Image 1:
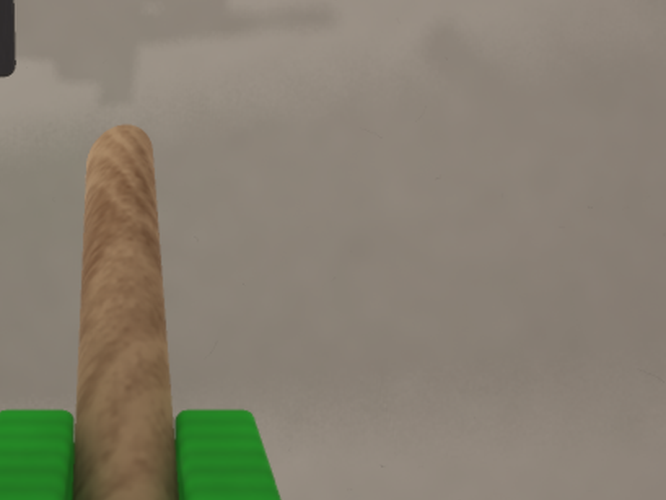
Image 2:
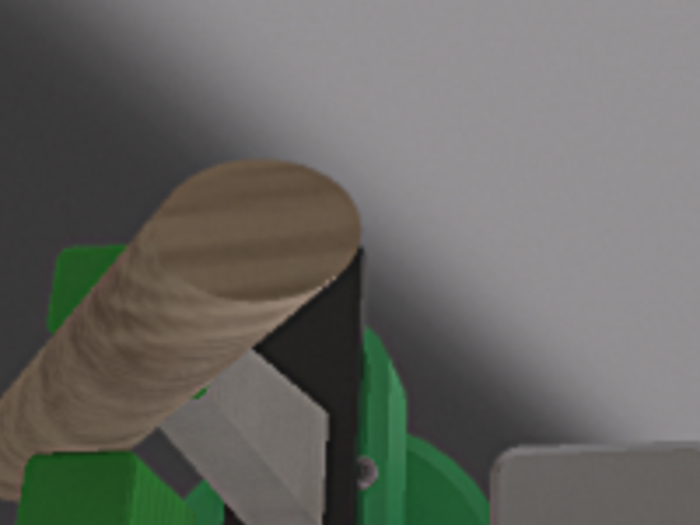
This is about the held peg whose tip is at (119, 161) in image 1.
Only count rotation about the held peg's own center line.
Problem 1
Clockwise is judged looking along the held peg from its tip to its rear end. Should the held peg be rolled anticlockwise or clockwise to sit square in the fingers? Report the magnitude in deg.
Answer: Clockwise, 14°
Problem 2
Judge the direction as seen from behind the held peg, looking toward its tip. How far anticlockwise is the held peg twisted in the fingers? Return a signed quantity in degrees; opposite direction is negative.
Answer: -14
